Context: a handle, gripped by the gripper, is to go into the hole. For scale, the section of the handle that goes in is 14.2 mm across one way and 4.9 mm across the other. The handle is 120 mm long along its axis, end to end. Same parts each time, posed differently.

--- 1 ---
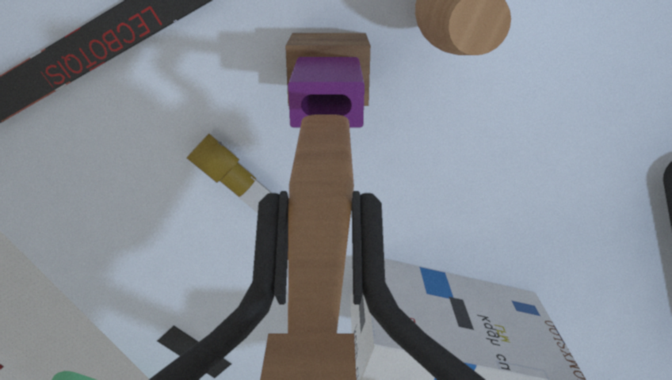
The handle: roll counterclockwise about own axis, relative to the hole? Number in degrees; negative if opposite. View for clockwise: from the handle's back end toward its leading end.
0

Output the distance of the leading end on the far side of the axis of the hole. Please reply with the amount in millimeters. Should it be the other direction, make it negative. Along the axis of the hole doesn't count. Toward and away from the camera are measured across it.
0.0

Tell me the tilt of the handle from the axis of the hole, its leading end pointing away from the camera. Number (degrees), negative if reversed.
0

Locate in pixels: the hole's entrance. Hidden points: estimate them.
(326, 105)

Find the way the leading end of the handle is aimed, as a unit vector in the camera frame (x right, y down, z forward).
[0.00, -0.44, 0.90]

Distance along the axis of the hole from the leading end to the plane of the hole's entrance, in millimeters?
15.2 mm

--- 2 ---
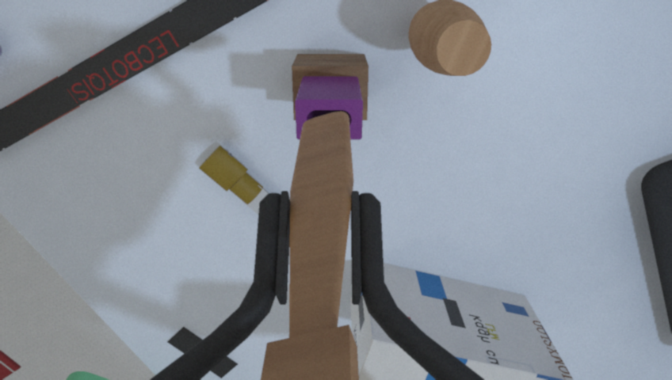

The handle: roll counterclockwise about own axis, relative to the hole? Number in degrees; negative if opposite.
16

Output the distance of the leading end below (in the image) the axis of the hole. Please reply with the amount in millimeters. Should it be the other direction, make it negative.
-9.7

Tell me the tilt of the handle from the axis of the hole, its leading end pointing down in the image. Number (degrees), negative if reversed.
-2

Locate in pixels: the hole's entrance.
(329, 119)

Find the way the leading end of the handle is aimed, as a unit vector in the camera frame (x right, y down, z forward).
[0.00, -0.44, 0.90]

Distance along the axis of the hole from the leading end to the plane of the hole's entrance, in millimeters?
32.8 mm
